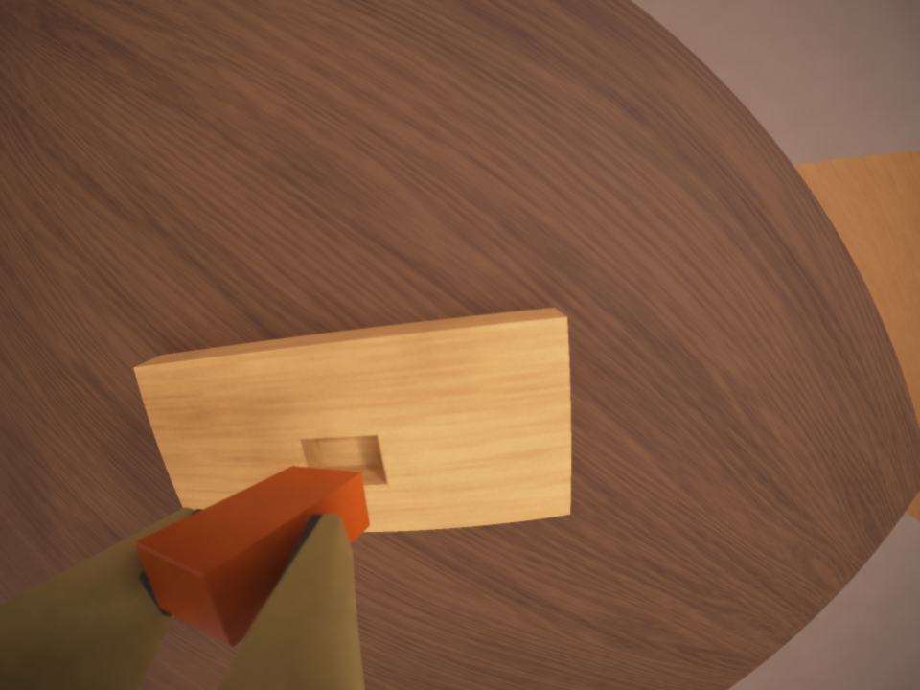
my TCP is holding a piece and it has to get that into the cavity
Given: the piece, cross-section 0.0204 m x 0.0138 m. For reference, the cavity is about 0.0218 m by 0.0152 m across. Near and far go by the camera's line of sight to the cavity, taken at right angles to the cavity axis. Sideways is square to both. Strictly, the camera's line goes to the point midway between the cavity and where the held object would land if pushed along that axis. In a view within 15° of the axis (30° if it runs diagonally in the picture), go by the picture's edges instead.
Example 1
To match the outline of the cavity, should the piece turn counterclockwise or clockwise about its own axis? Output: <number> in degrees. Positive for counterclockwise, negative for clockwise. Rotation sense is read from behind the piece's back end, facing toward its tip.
0
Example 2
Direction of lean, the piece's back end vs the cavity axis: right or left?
Left
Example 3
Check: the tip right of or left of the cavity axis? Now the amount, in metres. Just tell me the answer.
Right, 0.0007 m
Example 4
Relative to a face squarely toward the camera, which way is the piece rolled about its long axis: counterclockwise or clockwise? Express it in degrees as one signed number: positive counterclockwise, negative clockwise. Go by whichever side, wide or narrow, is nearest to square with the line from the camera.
-33
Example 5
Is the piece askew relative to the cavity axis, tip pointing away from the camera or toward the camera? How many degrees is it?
Away, 1 degree
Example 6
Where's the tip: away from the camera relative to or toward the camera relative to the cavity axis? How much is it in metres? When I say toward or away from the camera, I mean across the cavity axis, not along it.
Away, 0.0009 m
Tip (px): [330, 494]
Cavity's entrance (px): [342, 463]
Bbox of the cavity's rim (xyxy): [299, 436, 386, 487]
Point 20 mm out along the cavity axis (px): [321, 506]
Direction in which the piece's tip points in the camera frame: [0.27, -0.06, 0.96]
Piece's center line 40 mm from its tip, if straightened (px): [272, 620]
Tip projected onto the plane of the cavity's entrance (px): [343, 467]
